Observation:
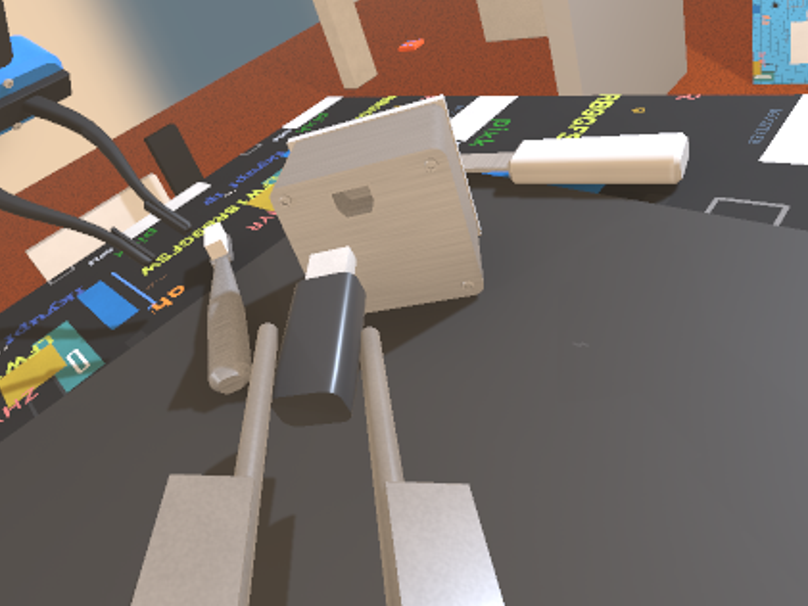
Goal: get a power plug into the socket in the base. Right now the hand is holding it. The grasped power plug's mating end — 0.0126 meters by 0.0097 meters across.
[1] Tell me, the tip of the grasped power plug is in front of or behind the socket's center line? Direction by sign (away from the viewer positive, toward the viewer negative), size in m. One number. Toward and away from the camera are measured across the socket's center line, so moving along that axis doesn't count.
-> 0.0028
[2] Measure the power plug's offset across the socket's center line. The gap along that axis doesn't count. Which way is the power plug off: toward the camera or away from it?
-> Away from the camera, 2.8 mm.
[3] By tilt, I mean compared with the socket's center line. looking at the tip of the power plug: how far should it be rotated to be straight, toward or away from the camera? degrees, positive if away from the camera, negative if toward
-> +6°
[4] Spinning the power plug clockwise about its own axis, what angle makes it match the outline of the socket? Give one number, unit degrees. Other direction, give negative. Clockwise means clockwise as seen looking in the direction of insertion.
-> 2
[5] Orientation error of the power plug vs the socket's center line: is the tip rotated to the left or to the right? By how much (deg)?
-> left, 3°
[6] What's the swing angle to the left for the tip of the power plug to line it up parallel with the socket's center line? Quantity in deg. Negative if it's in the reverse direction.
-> -3
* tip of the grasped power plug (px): [335, 261]
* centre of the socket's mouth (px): [354, 202]
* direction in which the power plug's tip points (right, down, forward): [0.14, -0.62, 0.77]
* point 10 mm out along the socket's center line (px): [350, 218]
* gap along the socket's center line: 0.0307 m
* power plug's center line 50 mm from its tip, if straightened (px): [304, 392]
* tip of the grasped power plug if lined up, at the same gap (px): [342, 255]
